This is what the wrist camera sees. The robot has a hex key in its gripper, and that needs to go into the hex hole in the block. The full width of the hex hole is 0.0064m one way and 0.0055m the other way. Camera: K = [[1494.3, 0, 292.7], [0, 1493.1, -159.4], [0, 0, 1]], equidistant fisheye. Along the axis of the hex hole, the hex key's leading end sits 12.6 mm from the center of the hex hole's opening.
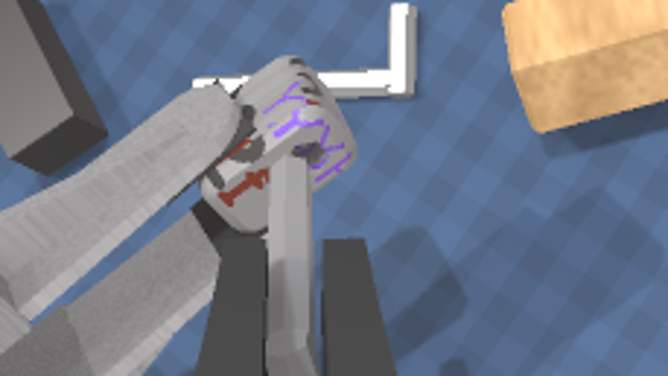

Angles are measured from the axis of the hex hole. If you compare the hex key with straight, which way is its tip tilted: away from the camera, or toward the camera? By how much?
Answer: Away from the camera, 9 degrees
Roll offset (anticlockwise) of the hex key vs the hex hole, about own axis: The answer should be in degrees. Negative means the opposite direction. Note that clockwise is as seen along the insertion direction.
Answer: -22
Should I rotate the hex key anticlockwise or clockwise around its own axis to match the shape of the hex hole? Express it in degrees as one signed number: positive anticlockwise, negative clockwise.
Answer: 22
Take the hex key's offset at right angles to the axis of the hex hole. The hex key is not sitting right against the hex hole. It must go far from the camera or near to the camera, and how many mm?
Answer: Far from the camera, by 8.6 mm.
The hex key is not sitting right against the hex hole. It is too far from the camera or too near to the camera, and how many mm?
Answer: Too near to the camera, by 8.6 mm.
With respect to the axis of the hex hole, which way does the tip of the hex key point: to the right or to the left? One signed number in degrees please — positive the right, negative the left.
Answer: 10
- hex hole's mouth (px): x=307, y=159
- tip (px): x=290, y=171
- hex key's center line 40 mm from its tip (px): x=290, y=348
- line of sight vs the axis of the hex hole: 36°
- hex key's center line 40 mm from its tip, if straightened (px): x=371, y=369
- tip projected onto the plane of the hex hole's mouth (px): x=270, y=121
